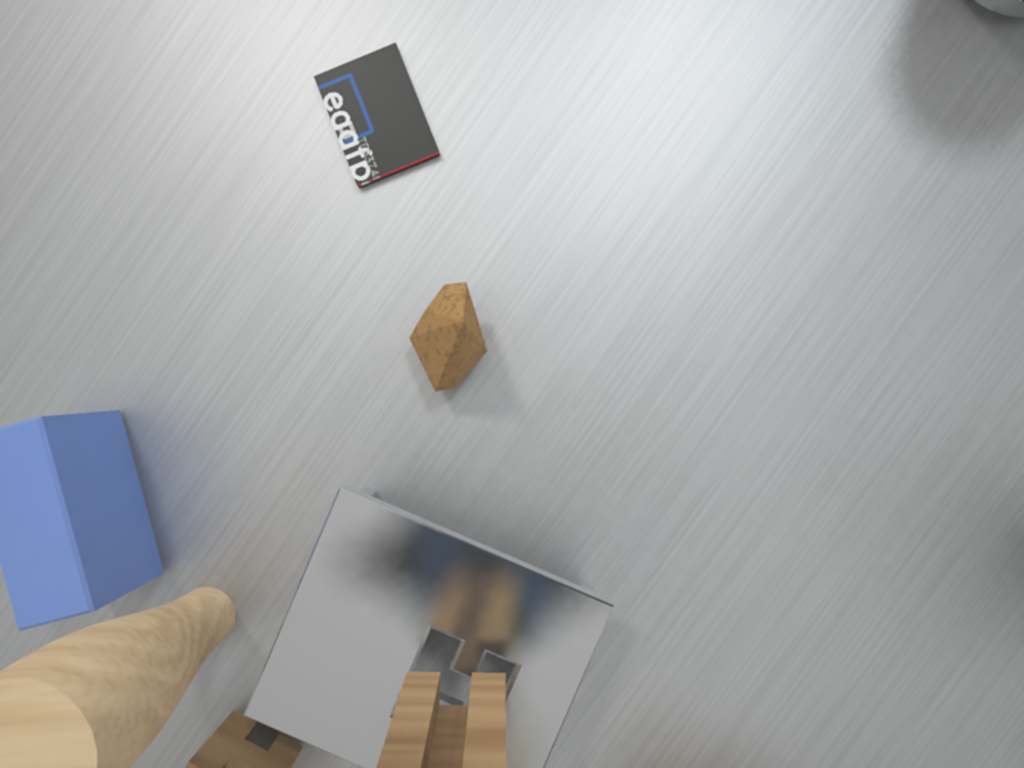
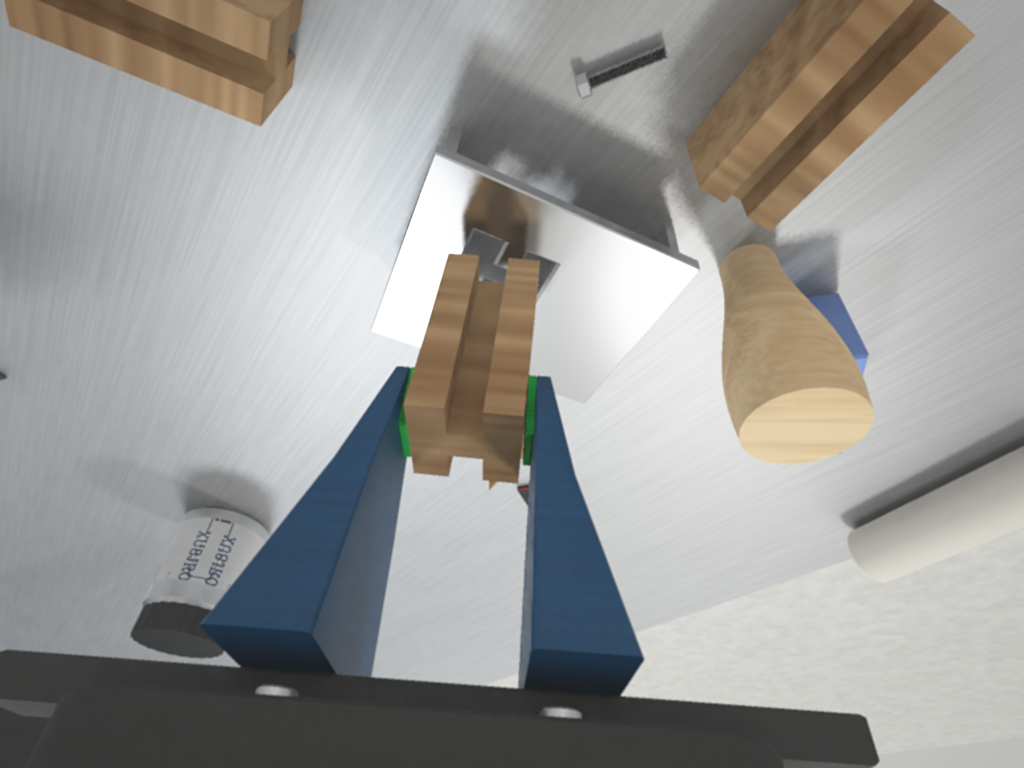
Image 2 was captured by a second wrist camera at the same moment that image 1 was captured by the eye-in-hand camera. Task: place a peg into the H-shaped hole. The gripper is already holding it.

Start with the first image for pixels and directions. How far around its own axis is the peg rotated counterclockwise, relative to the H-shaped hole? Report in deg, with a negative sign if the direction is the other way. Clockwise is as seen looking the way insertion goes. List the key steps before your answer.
Across its tip, its midline runs from [405, 720] to [504, 721]
Matched to the H-shaped hole, that would run from [409, 702] to [500, 739]
So it's rolled about 22° counterclockwise
Answer: 22
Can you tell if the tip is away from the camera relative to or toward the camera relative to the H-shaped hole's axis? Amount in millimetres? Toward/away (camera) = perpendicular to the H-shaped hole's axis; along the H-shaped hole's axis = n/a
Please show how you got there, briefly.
The first image: tip at [455, 720], H-shaped hole at [455, 691]
The second image: tip at [493, 293], H-shaped hole at [499, 281]
Let g be the gap along the axis, d the offset away from the first image's camera, and s the offset to the right in the first image
s ≈ 1.3 mm
In the first image it looks 5.7 mm out along the axis: 0.49 g + 0.87 d - 0.01 s = 5.7
In the second image it looks 3.2 mm out along the axis: 0.62 g - 0.78 d - 0.08 s = 3.2
Solving: g = 8.0 mm, d = 2.1 mm
Answer: away, 2.1 mm
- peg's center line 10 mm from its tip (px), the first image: [451, 750]
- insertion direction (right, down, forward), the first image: [0.02, -0.01, 1.00]
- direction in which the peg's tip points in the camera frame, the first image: [-0.01, -0.03, 1.00]
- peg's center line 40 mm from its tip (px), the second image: [470, 416]
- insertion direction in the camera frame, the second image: [0.06, -0.74, 0.67]
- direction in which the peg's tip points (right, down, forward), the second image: [0.09, -0.73, 0.68]
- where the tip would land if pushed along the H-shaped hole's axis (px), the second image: [495, 273]
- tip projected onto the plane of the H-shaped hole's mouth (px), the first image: [459, 700]
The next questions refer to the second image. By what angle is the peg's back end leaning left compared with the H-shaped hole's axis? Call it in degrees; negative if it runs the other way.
2
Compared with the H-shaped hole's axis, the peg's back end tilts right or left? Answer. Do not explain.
left
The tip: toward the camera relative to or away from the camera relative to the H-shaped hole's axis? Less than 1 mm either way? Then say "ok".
toward
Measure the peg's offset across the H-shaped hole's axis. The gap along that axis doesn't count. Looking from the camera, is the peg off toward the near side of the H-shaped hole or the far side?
Near side
